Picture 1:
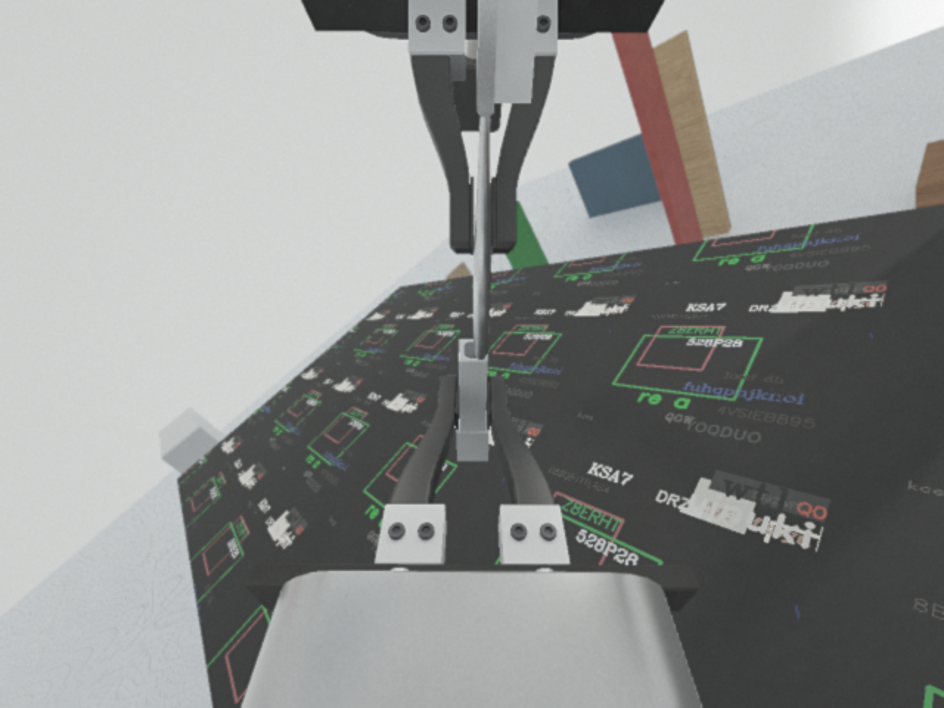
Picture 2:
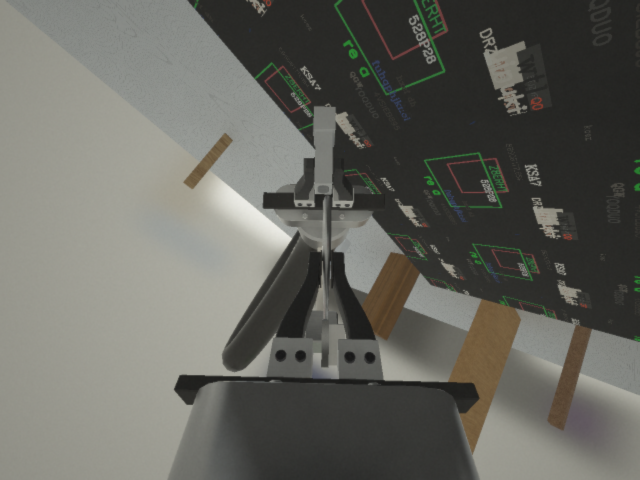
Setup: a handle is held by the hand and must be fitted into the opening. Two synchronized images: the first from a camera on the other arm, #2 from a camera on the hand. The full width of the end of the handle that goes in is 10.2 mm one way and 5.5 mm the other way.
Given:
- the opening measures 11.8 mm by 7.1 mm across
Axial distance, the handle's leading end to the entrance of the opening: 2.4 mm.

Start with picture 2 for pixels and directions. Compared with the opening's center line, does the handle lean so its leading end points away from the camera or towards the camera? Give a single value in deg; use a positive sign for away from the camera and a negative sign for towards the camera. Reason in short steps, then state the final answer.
If it were straight, the handle would be seen about 67° from end-on
It's seen about 67° from end-on
Its back end leans 67 - 67 = 0°
=> 0
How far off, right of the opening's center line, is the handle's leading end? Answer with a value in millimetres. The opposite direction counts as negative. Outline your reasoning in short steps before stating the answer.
Leading end at [327, 197], opening at [323, 189]
Gap along the axis ≈ 2.4 mm
Pushed straight in, it lands at [327, 194]
Its miss has a component of 4.4 px right
Scale that way ≈ 1.57 px/mm
Offset = 4.4 / 1.57 = 2.8 mm
=> 2.8
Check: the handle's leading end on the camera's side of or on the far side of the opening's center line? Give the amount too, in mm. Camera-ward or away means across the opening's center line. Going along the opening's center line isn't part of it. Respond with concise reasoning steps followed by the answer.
Picture 2: leading end at [327, 197], opening at [323, 189]
Picture 1: leading end at [480, 355], opening at [473, 349]
Let g be the gap along the axis, d the offset away from picture 2's camera, and s the offset to the right in picture 2
s ≈ 2.8 mm
In picture 2 it looks 5.1 mm out along the axis: 0.91 g + 0.42 d = 5.1
In picture 1 it looks -2.0 mm out along the axis: 0.83 g - 0.56 d = -2.0
Solving: g = 2.3 mm, d = 7.1 mm
=> far side, 7.1 mm
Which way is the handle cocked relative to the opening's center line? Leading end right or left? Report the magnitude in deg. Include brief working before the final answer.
Leading end at [327, 197]
50 mm back along its center line: [326, 274]
If it were straight, that would be at [326, 275]
The difference has a component of 0.1 px right
At about 1.67 px/mm, that's 0.1 / 1.67 = 0.1 mm
Its back end leans asin(0.1 / 50) = 0° that way
=> 0°
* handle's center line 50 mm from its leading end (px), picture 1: [483, 215]
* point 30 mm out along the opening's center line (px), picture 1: [473, 276]
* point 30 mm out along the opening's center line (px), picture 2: [322, 235]
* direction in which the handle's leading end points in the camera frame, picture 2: [0.02, -0.97, 0.25]
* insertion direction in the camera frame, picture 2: [0.02, -0.97, 0.25]
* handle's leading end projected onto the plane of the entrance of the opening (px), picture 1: [480, 360]
